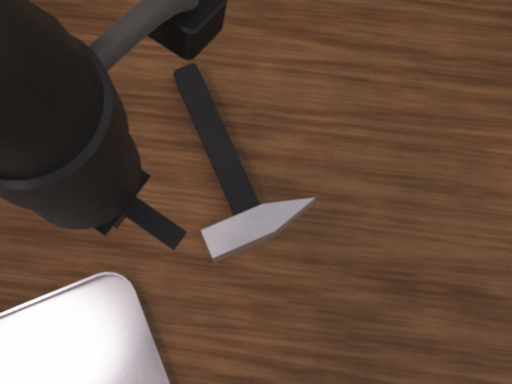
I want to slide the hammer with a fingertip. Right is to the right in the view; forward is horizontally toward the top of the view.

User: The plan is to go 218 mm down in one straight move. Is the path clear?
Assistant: No
